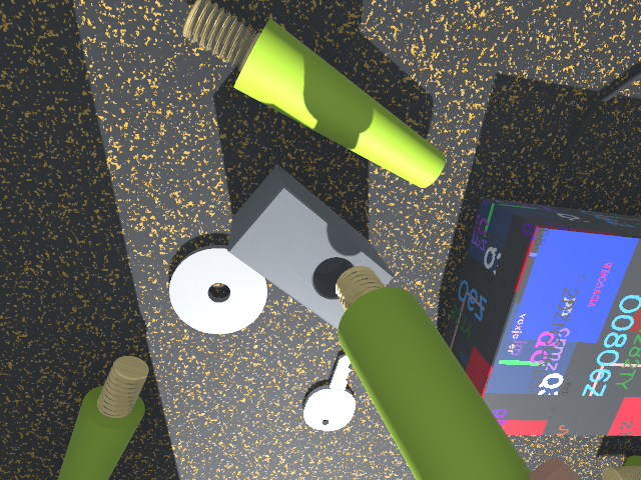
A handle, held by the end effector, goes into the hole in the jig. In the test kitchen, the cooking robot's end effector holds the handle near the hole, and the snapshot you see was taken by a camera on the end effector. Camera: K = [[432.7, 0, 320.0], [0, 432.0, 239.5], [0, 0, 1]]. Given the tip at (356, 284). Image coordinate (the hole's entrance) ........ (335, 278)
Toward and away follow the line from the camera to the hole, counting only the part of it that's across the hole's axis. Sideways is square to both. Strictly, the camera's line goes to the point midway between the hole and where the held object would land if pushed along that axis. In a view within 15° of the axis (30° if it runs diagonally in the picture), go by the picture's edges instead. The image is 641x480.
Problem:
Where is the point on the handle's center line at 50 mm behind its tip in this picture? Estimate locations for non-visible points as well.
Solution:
(420, 390)
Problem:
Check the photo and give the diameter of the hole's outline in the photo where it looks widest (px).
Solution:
44 px
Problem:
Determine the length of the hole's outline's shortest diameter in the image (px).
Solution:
39 px
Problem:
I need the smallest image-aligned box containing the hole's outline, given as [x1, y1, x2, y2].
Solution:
[313, 257, 356, 298]
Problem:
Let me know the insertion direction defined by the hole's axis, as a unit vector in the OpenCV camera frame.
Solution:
[-0.14, -0.34, 0.93]
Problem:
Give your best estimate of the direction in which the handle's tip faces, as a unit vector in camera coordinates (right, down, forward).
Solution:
[-0.26, -0.45, 0.86]
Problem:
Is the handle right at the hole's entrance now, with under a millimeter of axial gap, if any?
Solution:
no
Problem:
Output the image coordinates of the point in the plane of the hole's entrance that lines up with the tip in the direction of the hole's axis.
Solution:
(349, 271)
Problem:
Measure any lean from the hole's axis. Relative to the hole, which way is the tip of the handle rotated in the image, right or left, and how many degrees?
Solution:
Left, 3.2 degrees
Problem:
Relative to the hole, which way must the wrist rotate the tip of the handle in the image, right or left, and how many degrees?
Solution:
Right, 3.2 degrees
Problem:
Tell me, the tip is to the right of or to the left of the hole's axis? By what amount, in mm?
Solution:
right, 6 mm
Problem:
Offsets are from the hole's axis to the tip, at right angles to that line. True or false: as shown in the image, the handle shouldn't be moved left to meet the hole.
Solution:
False
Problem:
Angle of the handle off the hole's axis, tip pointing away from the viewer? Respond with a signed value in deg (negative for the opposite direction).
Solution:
-9.4
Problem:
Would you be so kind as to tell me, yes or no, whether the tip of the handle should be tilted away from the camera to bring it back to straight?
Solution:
Yes
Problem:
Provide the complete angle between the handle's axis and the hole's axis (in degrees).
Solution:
9.9°
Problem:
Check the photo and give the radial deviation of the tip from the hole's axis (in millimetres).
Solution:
6 mm
